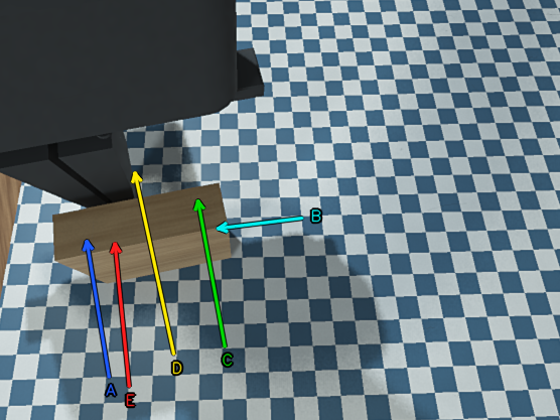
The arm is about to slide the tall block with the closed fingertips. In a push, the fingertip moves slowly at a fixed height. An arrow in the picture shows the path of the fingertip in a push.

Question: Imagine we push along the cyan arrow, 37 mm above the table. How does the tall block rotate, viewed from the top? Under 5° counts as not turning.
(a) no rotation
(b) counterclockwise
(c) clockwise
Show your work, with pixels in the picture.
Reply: The push goes from (301, 218) to (218, 228).
In the picture, it goes mostly left.
The center of mass is at (155, 239). Projected to the push's height, it's at (152, 235).
The push's line passes through the center of mass.
Pushing left, through the center of mass, slides it with almost no turn.
Answer: a
